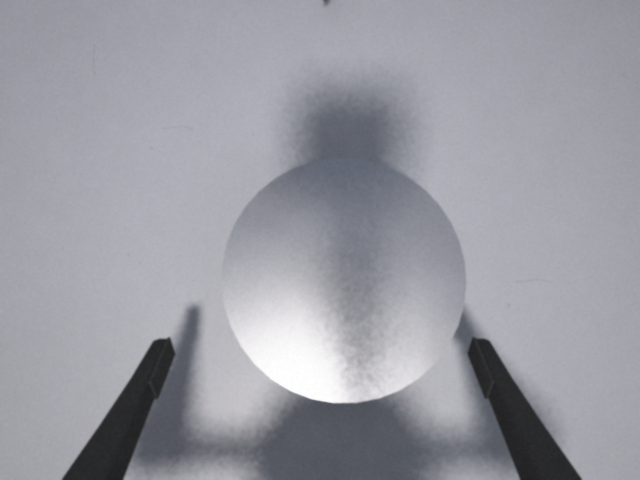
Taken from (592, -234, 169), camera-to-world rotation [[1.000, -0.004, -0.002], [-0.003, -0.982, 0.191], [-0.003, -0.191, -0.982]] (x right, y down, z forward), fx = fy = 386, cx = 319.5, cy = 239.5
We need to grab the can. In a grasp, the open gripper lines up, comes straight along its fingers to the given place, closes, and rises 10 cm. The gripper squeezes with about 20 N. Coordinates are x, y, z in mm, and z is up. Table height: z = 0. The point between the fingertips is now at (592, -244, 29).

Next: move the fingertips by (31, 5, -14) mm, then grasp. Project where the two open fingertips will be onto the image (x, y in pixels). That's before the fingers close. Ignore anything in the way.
(268, 327) and (536, 327)

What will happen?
A finger hits the can on the way in.

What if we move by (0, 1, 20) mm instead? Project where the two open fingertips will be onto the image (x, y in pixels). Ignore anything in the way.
(148, 346) and (494, 346)

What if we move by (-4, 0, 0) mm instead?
(161, 345) and (457, 345)

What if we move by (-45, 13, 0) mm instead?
(51, 307) and (341, 306)
